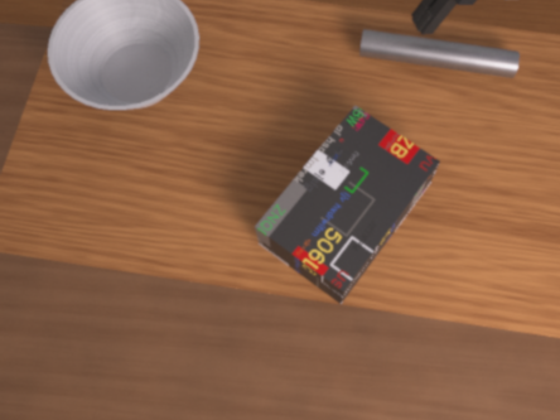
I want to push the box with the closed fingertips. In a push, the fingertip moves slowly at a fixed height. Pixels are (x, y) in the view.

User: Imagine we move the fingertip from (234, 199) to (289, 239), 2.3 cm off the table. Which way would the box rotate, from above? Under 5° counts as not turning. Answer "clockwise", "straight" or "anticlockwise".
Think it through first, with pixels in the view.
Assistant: In the view, it goes mostly right.
The center of mass is at (348, 203).
The push's line passes below the center of mass.
Pushing right, below the center of mass, turns it counterclockwise.
Answer: anticlockwise
